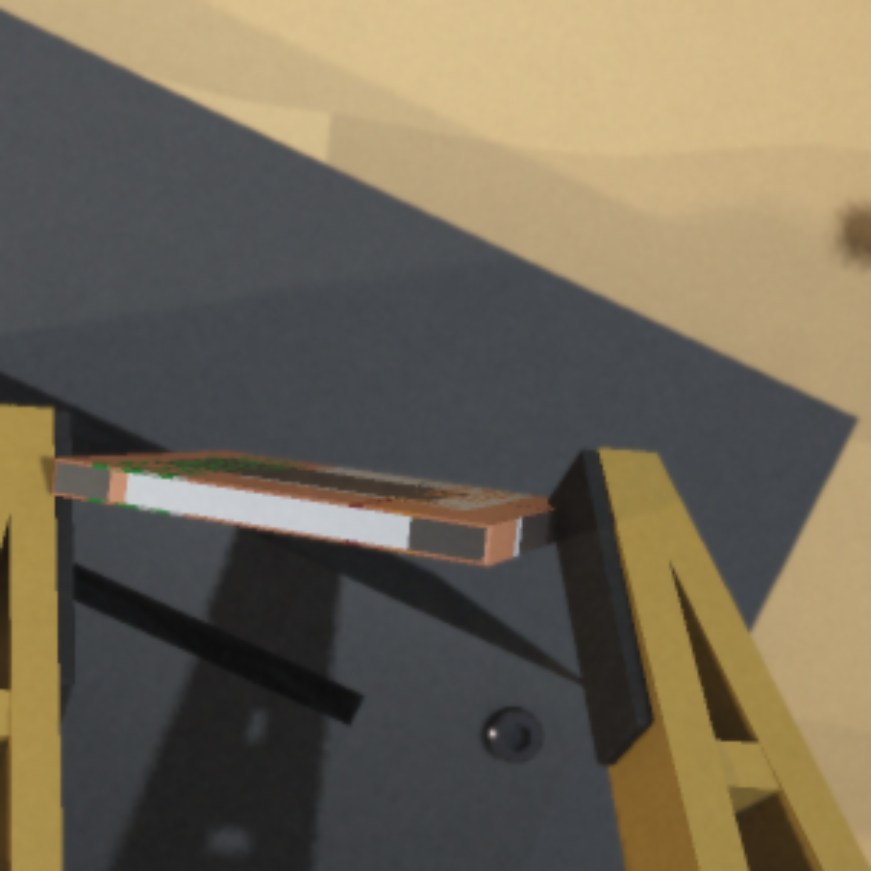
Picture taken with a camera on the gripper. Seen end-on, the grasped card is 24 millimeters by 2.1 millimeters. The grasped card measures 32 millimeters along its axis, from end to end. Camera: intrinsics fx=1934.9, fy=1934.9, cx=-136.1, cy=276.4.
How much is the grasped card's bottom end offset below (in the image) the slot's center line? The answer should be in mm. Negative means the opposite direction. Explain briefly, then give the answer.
Leading end at (394, 490), slot at (213, 645)
Gap along the axis ≈ 13.7 mm
Pushed straight in, it lands at (339, 455)
Its miss has a component of 188.4 px toward the top of the picture
Scale that way ≈ 13.07 px/mm
Offset = 188.4 / 13.07 = 14.4 mm
=> -14.4
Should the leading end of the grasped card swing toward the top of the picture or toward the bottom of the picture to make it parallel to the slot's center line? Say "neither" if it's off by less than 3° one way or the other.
up
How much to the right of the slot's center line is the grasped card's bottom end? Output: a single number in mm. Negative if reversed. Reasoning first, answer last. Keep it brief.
Leading end at (394, 490), slot at (213, 645)
Gap along the axis ≈ 13.7 mm
Pushed straight in, it lands at (339, 455)
Its miss has a component of 122.5 px to the right
Scale that way ≈ 13.17 px/mm
Offset = 122.5 / 13.17 = 9.3 mm
=> 9.3
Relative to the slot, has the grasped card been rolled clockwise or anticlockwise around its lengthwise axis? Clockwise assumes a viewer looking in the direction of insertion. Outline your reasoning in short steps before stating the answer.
Across its leading end, its midline runs from (393, 506) to (396, 475)
Matched to the slot, that would run from (388, 504) to (401, 477)
So it's rolled about 20° anticlockwise
=> anticlockwise
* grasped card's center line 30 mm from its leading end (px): (269, 507)
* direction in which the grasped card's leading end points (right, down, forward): [0.47, 0.07, 0.88]
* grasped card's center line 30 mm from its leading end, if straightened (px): (569, 601)
